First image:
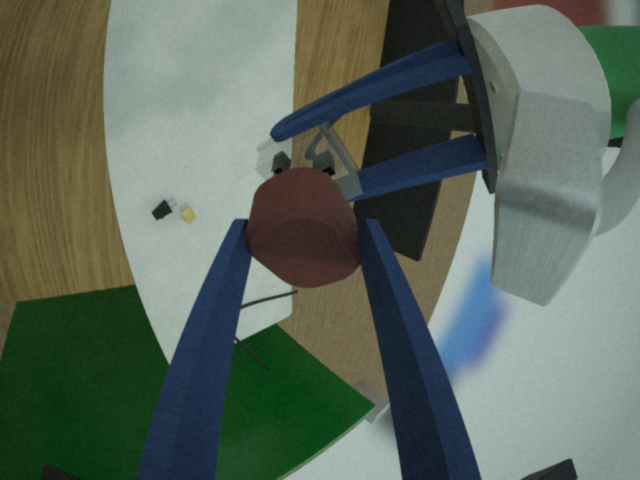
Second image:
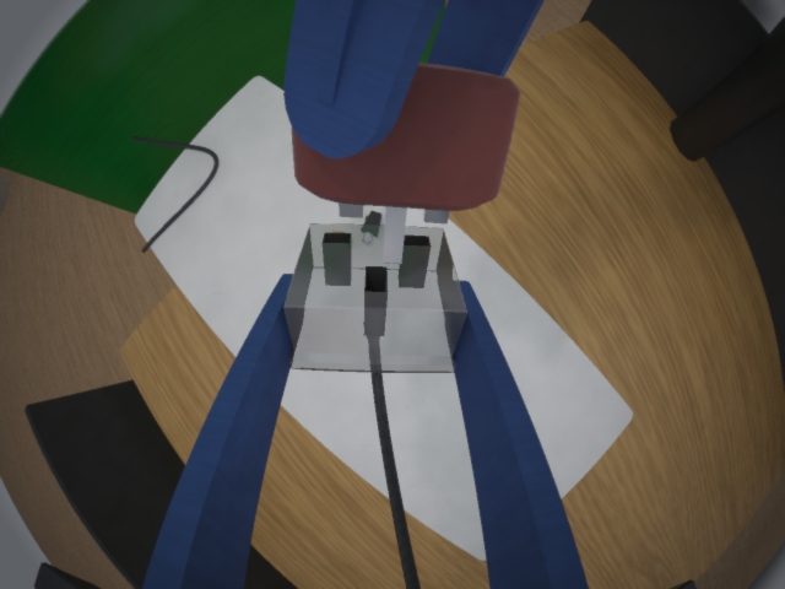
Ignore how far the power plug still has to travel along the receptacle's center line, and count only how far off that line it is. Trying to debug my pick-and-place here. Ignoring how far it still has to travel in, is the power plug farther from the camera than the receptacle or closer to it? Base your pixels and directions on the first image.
Closer

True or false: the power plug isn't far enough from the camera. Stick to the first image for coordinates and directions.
True

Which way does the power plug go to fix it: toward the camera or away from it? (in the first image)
Away from the camera, 2.9 mm.

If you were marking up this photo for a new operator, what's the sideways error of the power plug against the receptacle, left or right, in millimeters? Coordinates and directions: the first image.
Left, 2.3 mm

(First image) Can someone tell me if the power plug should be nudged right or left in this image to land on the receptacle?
It should be nudged right.

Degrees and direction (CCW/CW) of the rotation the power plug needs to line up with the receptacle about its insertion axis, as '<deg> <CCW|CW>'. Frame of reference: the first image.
3 CCW

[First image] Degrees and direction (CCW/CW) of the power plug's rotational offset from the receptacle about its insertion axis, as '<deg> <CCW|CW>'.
3 CW

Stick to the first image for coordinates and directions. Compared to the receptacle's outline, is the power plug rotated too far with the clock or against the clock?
with
